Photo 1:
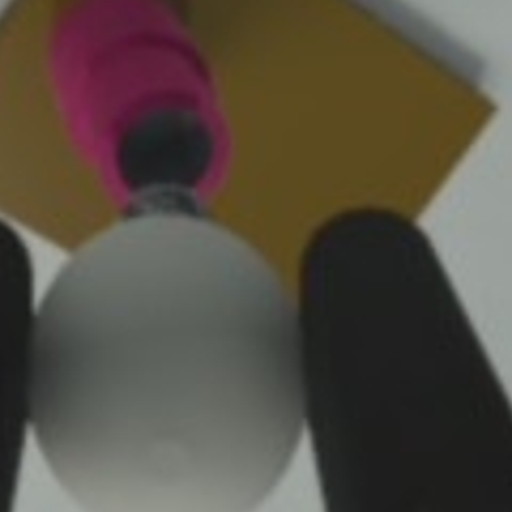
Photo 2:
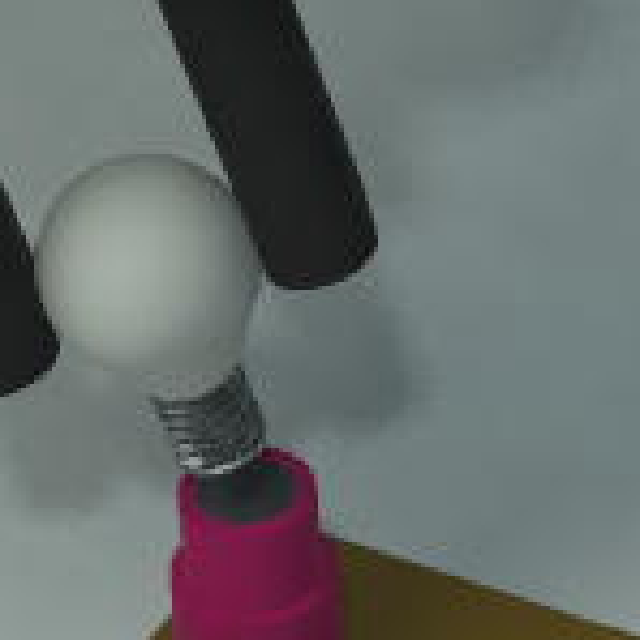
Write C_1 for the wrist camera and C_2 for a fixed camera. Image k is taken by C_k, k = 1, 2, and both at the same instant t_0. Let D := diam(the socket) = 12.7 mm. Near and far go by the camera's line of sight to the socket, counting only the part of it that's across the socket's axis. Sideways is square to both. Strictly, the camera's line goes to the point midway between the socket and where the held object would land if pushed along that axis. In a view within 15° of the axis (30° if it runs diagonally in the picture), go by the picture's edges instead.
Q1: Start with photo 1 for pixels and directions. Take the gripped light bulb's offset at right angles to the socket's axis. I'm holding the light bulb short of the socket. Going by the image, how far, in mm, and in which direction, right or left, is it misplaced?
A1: 3.9 mm, left
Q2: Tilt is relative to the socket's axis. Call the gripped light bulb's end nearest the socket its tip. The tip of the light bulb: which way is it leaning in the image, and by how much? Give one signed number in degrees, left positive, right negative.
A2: -10°
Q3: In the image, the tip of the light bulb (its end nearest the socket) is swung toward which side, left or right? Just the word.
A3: right
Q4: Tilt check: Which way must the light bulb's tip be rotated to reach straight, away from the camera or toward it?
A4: The tip must be rotated 12° toward the camera.
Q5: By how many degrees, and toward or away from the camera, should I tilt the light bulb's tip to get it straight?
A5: 12 degrees, toward the camera.
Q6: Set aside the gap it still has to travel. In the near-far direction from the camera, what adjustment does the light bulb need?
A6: Move it nearer the camera.
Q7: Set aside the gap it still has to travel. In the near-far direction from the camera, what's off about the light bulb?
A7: It's too far from the camera.
